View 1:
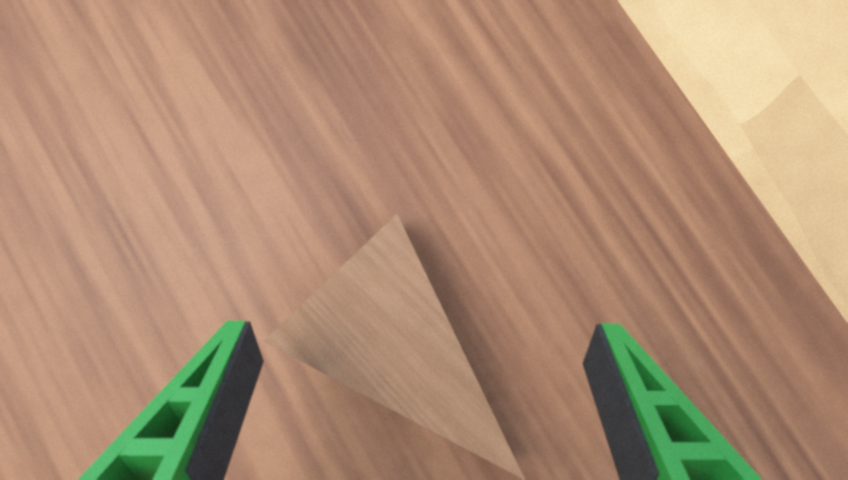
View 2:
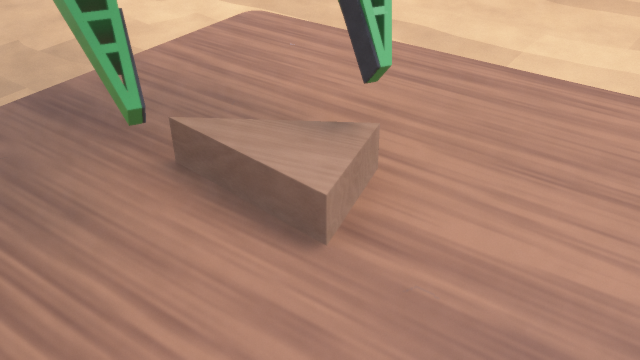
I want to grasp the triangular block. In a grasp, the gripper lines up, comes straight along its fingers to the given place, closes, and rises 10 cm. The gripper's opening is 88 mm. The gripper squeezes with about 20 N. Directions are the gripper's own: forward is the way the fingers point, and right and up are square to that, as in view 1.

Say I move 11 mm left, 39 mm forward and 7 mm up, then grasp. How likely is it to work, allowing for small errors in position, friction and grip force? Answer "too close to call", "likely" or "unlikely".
unlikely

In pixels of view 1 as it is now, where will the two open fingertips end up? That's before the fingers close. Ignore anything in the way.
(255, 232) and (527, 235)

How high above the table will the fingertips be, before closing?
24 mm
